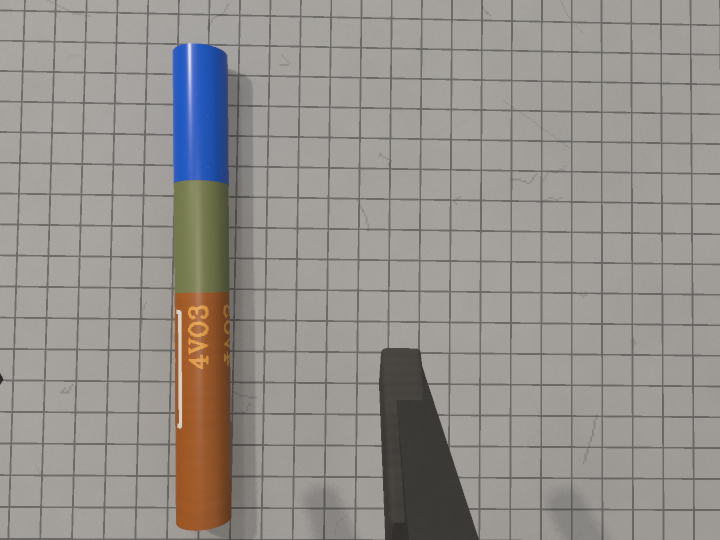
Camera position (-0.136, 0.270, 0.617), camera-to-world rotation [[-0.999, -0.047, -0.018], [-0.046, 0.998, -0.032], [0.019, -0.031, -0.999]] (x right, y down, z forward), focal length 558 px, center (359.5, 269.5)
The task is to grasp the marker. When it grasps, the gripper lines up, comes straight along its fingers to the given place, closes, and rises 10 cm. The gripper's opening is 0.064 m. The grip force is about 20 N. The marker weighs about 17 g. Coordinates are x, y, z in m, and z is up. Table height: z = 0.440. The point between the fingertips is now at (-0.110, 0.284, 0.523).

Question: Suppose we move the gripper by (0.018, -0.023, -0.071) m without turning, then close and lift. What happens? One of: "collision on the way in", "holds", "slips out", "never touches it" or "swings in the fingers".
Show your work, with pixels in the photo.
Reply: Open fingertips: (92, 248) and (309, 252)
Their height above the table: 0.012 m
Way in: clear.
The fingers overlap it by 0.008 m from their tips.
Width at the pads: 0.015 m
Once gripped, the pads press on it about 15° from head-on.
Weight: about 17 g
Center of mass: (202, 282)
The pads can hold that.
Answer: holds

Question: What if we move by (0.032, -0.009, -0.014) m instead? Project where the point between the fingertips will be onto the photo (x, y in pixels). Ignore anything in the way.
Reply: (45, 301)
